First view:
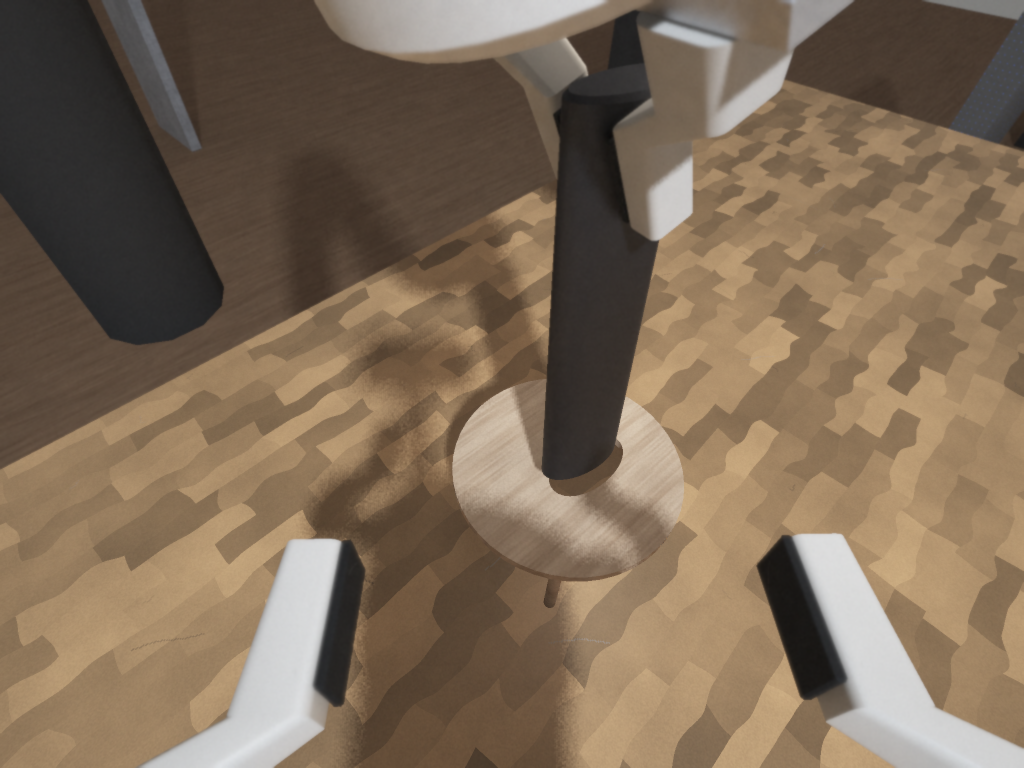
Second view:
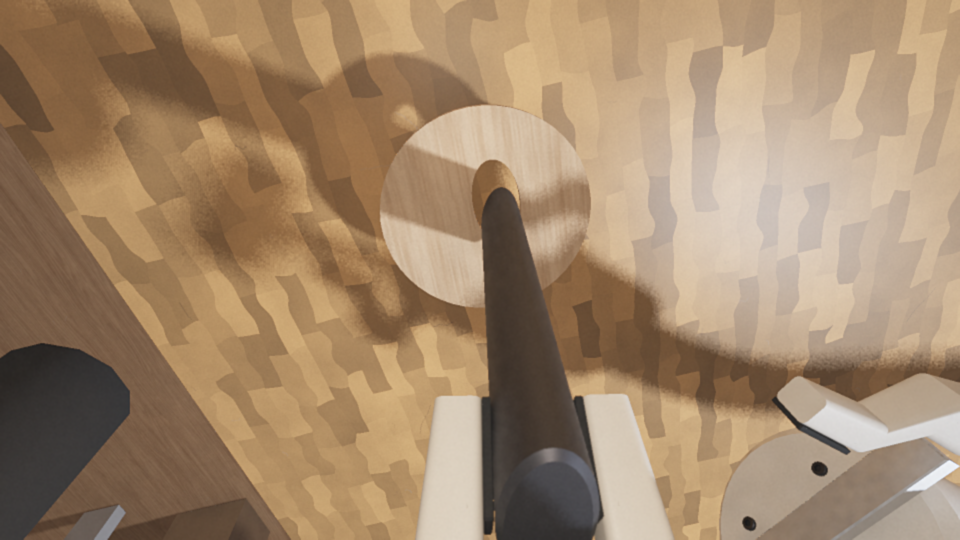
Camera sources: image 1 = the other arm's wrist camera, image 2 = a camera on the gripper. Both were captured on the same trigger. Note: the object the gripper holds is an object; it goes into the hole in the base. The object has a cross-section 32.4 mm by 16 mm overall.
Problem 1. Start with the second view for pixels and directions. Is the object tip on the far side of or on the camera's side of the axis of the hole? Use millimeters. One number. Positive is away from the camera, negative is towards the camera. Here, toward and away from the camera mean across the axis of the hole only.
6.1
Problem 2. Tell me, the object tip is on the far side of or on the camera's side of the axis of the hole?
Far side
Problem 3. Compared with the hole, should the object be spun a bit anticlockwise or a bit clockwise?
anticlockwise
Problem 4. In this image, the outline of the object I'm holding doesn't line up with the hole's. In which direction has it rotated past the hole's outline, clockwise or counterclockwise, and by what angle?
Clockwise, 9°.
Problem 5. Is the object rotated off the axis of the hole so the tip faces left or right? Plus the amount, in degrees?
Right, 3 degrees
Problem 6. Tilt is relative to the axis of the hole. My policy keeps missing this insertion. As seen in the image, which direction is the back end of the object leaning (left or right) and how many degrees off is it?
Left, 3 degrees
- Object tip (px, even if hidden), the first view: x=578, y=457
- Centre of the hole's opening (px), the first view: x=586, y=464
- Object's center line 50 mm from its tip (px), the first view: x=591, y=362
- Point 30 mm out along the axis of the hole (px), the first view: x=598, y=418
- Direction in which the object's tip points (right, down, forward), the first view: [0.02, 0.68, 0.73]
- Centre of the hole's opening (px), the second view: x=496, y=202
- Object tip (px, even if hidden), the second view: x=500, y=224
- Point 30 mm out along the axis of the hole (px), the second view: x=505, y=226
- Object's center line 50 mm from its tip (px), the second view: x=509, y=282
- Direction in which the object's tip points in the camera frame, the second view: [-0.01, -0.45, 0.89]
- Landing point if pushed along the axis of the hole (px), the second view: x=497, y=215
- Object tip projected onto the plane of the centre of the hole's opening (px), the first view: x=575, y=472
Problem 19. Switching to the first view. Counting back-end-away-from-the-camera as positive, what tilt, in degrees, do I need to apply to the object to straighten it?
-2 degrees
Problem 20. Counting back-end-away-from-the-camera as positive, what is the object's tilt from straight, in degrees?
2 degrees
